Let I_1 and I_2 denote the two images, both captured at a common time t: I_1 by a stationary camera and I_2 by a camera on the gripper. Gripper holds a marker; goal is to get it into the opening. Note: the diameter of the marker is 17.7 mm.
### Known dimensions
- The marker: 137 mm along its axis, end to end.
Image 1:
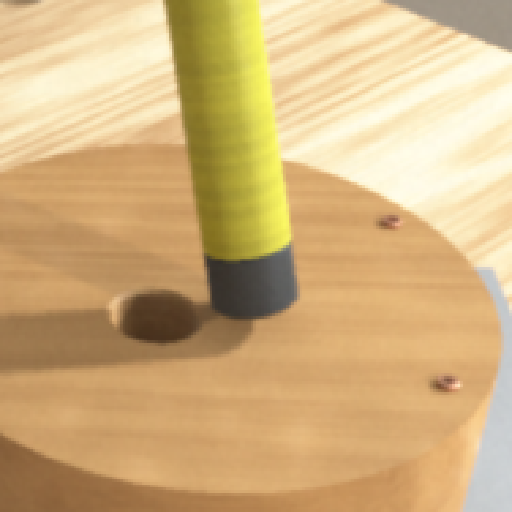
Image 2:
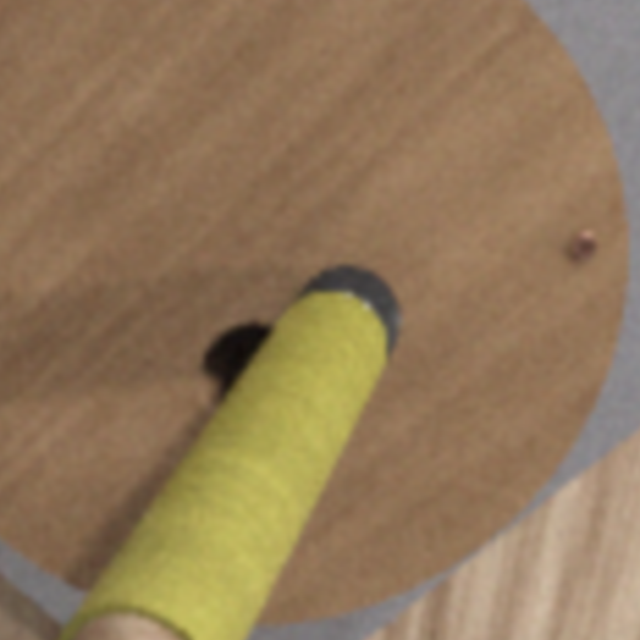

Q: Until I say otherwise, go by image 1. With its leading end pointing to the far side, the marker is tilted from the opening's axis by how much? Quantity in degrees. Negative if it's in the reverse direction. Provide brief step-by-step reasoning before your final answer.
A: If it were straight, the marker would be seen about 55° from end-on
It's seen about 66° from end-on
Its rear end leans 66 - 55 = 11° to the far side, so its leading end points to the near side
Final answer: -11

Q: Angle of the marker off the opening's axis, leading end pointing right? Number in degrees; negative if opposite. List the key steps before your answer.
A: Leading end at [255, 303]
50 mm back along its center line: [221, 70]
If it were straight, that would be at [287, 87]
The difference has a component of 67.4 px left
At about 5.36 px/mm, that's 67.4 / 5.36 = 12.6 mm
Its rear end leans asin(12.6 / 50) = 15° that way, so its leading end points right
Final answer: 15

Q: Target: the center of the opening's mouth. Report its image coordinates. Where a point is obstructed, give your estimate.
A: [155, 315]

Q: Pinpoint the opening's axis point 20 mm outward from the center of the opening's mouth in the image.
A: [163, 234]

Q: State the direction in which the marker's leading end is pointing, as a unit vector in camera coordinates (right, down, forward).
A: [0.22, 0.91, 0.36]

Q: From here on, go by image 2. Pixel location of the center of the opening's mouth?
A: [253, 376]

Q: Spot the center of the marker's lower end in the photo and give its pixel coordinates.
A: [349, 316]

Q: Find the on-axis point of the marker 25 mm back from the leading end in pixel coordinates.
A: [315, 372]

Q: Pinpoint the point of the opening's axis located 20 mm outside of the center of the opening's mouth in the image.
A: [260, 427]

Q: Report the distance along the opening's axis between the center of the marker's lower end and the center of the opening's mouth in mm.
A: 4.7 mm

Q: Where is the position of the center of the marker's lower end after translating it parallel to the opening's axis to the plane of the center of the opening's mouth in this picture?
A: [346, 305]

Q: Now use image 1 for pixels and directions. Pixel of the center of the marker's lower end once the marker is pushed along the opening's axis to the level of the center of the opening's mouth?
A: [252, 322]

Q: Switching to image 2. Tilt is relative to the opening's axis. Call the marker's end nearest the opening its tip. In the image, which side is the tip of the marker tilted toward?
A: Right

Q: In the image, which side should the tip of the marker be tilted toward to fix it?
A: Left
